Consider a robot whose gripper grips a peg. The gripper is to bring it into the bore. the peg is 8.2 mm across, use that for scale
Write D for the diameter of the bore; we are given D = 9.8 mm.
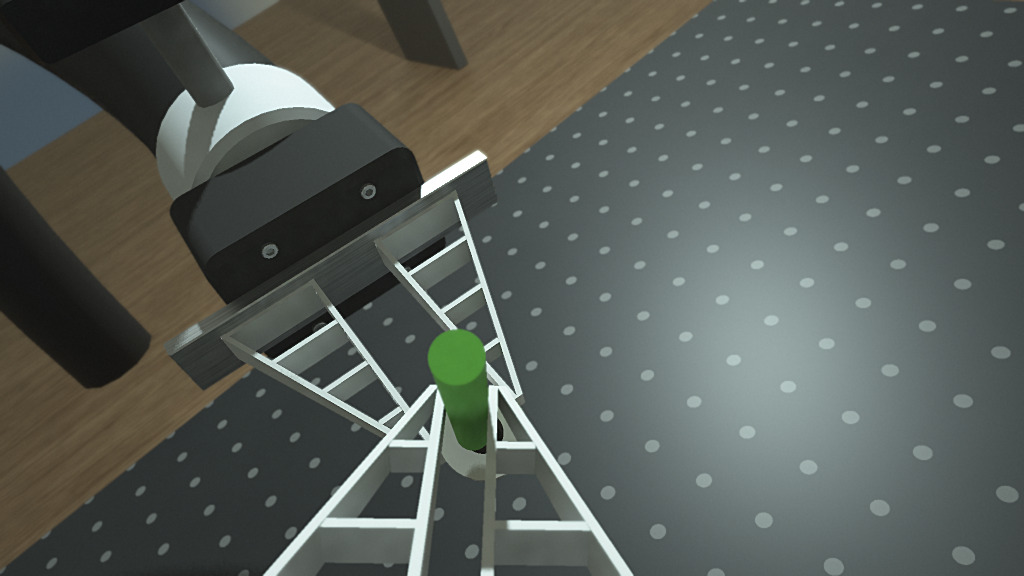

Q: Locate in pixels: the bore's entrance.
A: x=483, y=432
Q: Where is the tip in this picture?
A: x=473, y=432
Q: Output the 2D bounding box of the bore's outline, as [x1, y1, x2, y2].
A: [462, 412, 503, 453]
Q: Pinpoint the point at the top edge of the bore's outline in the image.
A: x=483, y=411
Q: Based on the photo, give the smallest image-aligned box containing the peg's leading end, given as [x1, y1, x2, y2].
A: [455, 415, 490, 450]
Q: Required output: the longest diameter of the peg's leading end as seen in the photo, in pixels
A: 35
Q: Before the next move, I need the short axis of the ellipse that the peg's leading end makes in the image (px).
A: 35
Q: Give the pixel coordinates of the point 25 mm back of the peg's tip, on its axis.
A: x=469, y=413
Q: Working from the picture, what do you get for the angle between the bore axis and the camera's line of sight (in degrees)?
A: 5
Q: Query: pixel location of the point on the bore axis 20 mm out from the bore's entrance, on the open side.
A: x=481, y=425
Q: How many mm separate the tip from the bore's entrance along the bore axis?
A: Unclear when looking along the axis: about 0 to 18 mm. A look from the side would settle it.
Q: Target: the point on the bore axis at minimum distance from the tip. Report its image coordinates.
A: x=482, y=431
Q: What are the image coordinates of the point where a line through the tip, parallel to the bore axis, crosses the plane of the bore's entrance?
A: x=473, y=433
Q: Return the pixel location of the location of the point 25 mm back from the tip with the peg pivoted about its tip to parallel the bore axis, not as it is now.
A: x=469, y=422
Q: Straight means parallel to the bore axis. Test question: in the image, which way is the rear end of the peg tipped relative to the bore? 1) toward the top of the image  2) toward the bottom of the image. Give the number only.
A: 1
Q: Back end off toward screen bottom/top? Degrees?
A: Toward screen top, 4°
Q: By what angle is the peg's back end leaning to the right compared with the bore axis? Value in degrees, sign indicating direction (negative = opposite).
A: 0
